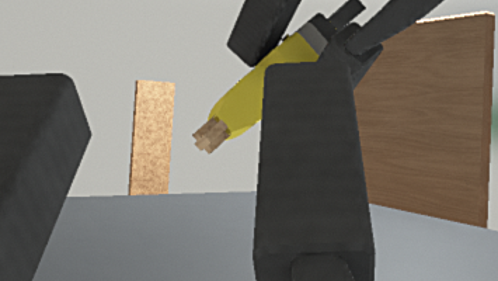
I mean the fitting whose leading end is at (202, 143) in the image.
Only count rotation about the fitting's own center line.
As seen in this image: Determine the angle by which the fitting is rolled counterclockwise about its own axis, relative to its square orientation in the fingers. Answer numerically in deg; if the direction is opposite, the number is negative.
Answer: -14

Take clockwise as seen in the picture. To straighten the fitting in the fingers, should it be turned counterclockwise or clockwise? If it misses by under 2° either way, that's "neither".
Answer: Counterclockwise
